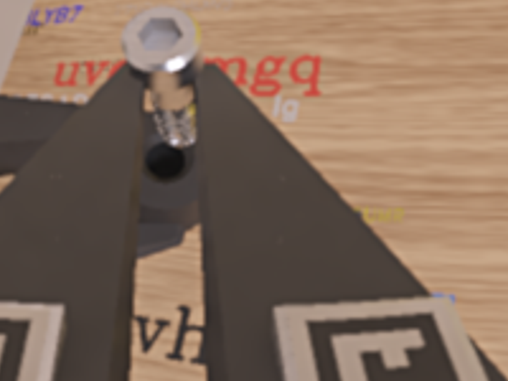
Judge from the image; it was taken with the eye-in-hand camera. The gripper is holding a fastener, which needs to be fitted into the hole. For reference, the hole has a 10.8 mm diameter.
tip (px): (180, 128)
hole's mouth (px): (165, 157)
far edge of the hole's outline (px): (166, 138)
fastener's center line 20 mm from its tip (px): (170, 83)
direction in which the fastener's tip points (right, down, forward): [0.13, 0.53, 0.84]
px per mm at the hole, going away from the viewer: 3.5
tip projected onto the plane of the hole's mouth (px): (178, 157)
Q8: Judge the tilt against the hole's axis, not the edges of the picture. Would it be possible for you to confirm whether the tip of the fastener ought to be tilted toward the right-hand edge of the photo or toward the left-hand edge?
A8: It ought to be tilted toward the left-hand edge.
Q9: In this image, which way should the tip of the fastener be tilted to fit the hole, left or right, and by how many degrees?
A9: Left, 7 degrees
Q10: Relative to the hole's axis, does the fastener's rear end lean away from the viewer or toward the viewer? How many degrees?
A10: 2 degrees away
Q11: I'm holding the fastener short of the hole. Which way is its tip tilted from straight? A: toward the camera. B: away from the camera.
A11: A
